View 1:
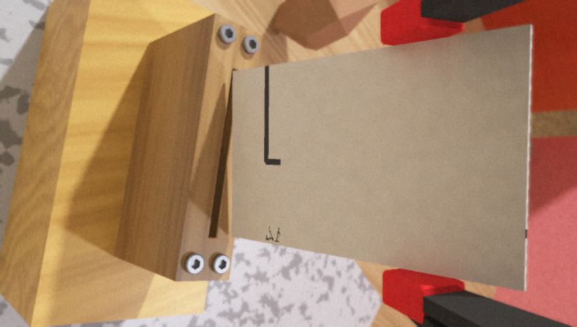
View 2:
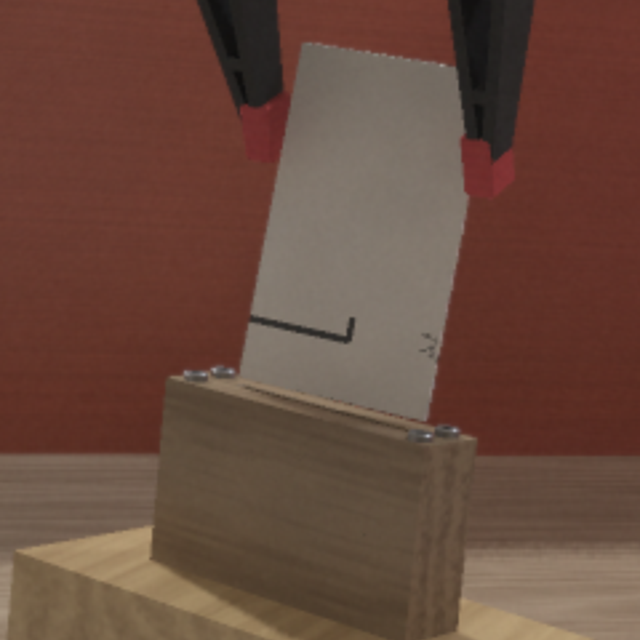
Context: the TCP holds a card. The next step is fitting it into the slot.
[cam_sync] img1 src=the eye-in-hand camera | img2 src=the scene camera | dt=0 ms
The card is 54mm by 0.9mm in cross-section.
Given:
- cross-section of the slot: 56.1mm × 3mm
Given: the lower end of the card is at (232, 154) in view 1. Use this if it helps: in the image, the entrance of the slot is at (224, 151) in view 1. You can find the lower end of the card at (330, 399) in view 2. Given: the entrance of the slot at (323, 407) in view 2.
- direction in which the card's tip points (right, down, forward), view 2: [-0.19, 0.98, -0.01]
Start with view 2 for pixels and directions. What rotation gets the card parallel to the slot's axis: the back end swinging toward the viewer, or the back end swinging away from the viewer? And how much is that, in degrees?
6° toward
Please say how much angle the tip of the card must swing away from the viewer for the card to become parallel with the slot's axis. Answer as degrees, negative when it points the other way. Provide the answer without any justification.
6
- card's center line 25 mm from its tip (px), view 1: (292, 155)
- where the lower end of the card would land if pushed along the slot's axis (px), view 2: (329, 406)
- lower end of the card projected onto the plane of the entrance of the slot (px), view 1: (229, 154)
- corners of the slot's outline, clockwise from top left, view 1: (232, 68), (239, 71), (216, 238), (208, 237)
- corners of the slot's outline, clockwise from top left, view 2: (236, 385), (244, 384), (414, 429), (406, 431)
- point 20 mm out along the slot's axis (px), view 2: (330, 327)
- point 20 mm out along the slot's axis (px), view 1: (264, 150)
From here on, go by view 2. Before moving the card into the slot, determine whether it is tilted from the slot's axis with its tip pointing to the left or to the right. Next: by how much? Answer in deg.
5° left
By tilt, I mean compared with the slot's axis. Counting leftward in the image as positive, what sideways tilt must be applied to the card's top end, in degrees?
5°
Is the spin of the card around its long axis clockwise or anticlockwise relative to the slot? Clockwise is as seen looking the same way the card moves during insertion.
anticlockwise
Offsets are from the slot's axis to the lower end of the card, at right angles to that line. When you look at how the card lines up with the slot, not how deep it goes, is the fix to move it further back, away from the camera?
No
